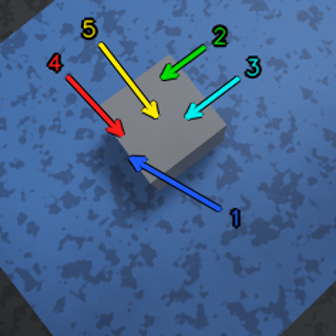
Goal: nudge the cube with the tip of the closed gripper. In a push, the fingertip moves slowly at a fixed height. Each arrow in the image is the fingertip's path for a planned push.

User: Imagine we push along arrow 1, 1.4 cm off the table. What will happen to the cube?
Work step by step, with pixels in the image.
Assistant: The push goes from (219, 209) to (131, 158).
In the image, it goes mostly left.
The center of mass is at (164, 126). Projected to the push's height, it's at (165, 130).
The push's line passes below the center of mass.
Pushing left, below the center of mass, turns it clockwise.
Answer: It slides, and turns clockwise by about 45° (seen from above).
